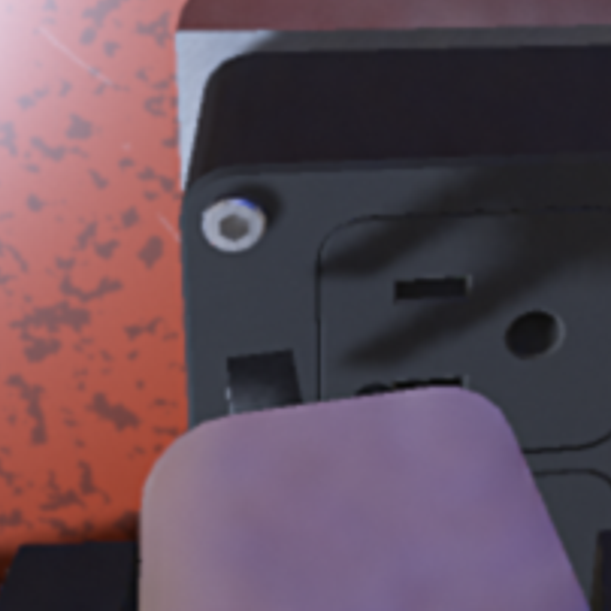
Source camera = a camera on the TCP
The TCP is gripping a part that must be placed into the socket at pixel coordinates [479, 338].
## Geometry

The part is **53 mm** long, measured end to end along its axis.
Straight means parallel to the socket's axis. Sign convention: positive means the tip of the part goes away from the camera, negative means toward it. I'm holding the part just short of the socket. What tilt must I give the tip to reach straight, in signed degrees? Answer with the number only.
-9

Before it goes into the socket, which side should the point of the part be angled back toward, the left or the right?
It should be angled back toward the right.

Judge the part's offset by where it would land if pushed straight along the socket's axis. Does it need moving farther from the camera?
No.

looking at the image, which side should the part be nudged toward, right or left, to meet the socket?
right

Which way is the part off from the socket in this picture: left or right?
left
